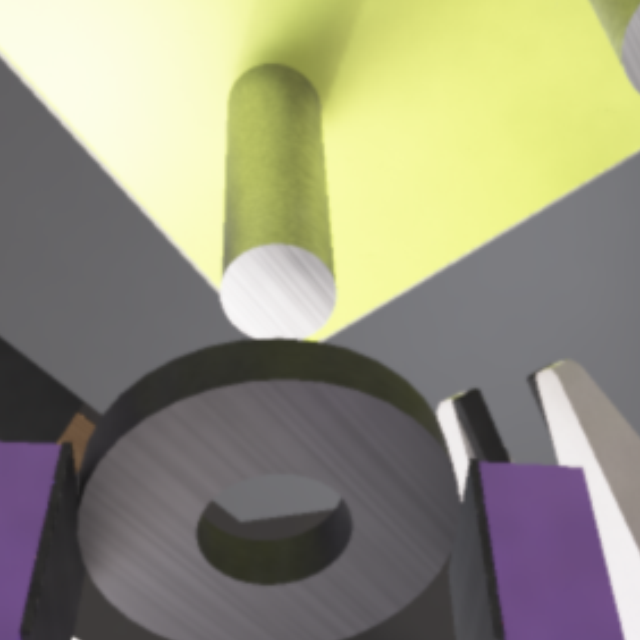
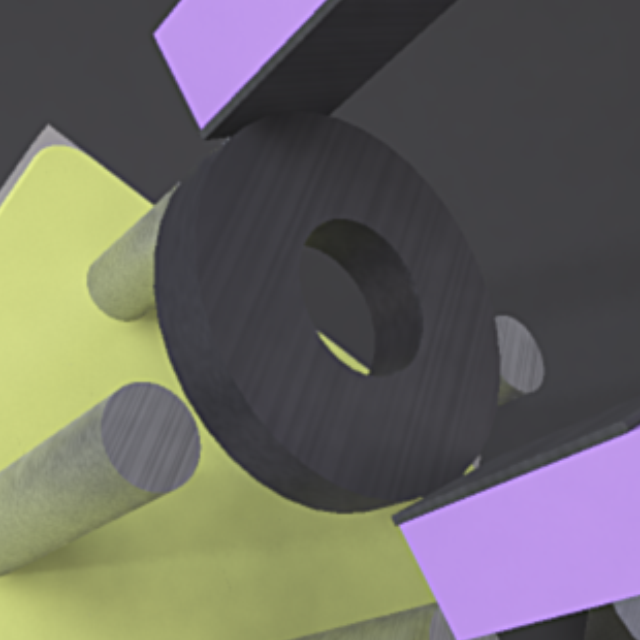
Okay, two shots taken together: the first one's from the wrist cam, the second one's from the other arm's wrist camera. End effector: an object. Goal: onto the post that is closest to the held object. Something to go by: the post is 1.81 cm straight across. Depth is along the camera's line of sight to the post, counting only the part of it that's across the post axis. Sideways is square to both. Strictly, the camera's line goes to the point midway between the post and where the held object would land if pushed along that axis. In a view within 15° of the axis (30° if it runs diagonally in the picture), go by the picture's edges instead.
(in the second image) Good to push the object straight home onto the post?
No. Tilt the object's back end 4° up in the image, pivoting on its leading end. Shift the object 2.0 mm down in the image and 1.0 mm away from the camera. Then push it straight on.
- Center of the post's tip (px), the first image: (279, 295)
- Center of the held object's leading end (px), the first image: (270, 487)
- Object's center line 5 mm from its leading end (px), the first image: (273, 513)
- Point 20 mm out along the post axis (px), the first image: (281, 372)
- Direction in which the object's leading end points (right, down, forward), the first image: [-0.18, -0.71, 0.68]
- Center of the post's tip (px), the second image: (152, 435)
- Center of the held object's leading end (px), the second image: (316, 319)
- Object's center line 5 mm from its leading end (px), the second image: (343, 305)
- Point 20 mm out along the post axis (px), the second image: (224, 392)
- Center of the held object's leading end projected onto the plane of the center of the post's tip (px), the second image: (141, 427)
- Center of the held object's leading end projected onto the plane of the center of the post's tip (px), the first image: (267, 301)
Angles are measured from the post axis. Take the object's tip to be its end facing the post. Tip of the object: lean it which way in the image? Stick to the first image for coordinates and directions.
Right
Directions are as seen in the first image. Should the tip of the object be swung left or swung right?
It should be swung right.
